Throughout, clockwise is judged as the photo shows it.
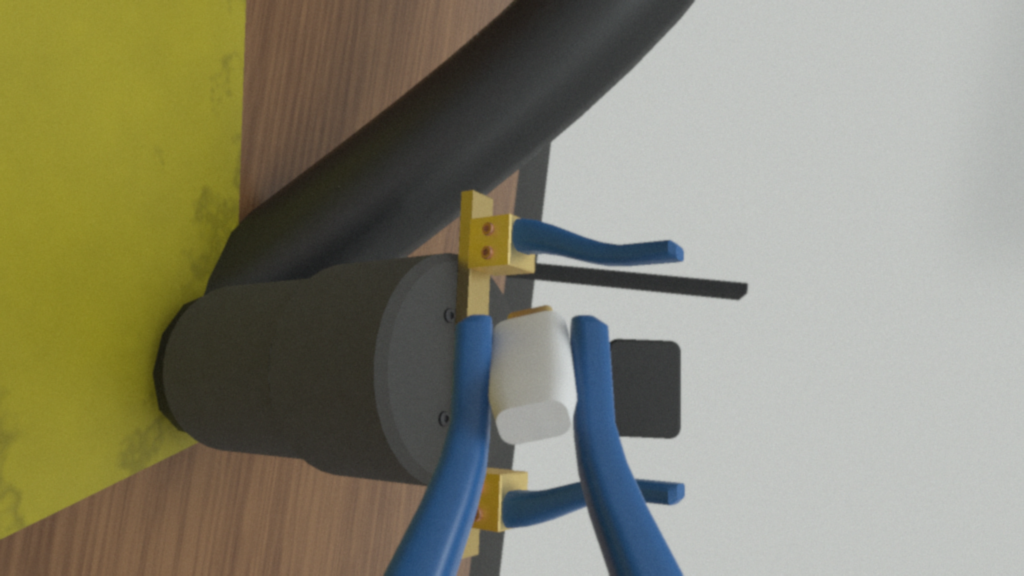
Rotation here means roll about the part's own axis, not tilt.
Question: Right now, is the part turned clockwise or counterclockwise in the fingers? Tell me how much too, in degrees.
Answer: 15° counterclockwise
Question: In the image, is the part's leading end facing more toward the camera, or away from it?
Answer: Away
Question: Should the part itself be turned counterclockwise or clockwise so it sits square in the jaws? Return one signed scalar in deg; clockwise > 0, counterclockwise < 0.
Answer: 15
